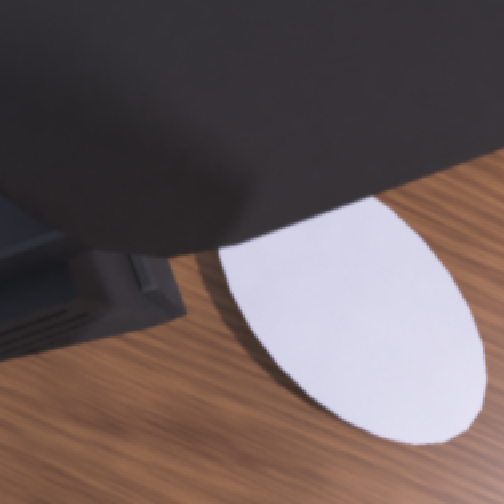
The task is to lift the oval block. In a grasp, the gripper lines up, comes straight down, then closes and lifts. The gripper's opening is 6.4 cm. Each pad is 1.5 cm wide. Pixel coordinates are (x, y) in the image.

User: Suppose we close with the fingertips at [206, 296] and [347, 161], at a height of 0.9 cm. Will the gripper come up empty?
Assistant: No
